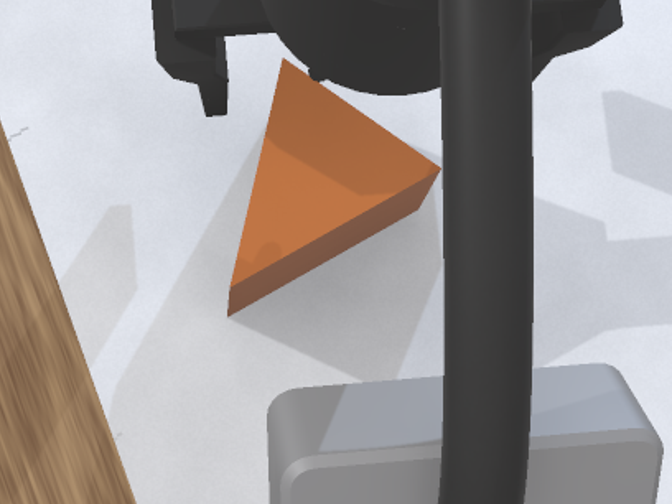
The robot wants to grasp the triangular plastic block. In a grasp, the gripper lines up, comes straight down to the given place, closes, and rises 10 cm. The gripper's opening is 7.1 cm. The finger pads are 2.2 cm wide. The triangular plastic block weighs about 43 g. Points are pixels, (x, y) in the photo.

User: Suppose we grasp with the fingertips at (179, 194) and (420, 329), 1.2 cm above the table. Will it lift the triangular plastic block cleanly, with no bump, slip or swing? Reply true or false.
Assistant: true
